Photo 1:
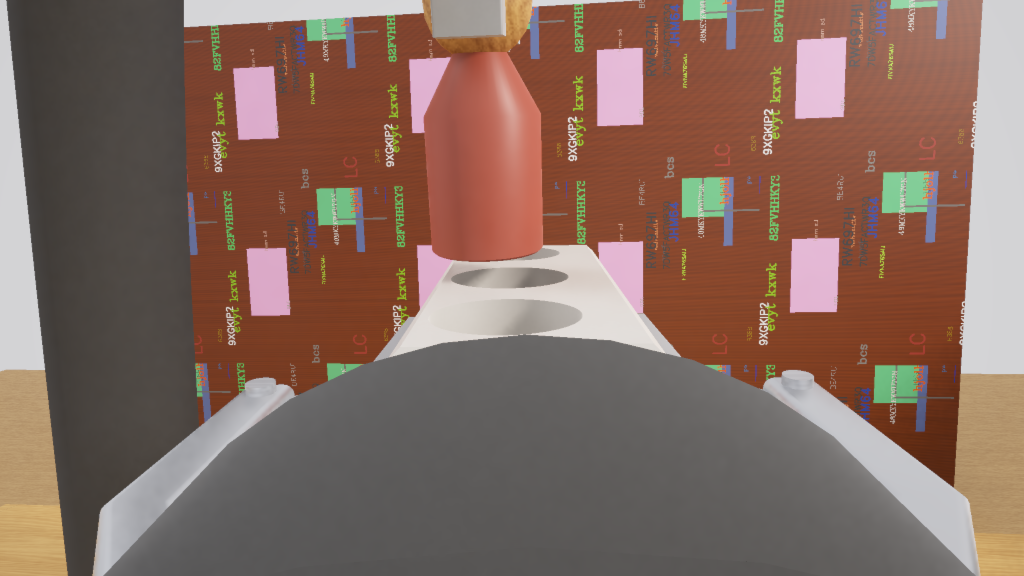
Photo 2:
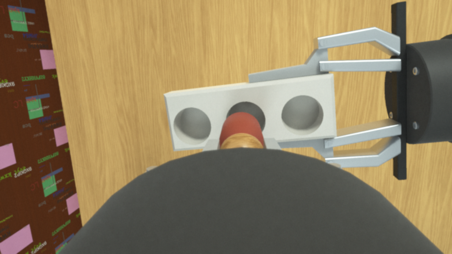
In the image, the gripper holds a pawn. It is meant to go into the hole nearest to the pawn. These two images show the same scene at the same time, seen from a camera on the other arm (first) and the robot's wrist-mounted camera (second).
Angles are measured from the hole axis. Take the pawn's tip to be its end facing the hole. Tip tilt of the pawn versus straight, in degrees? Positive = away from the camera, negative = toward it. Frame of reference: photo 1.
+5°

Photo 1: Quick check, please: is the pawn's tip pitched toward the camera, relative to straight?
No

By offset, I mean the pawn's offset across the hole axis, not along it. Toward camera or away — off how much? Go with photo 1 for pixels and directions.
3.2 mm away from the camera.

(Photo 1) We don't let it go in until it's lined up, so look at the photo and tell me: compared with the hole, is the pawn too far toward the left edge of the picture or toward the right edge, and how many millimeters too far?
Toward the left edge, 4.9 mm
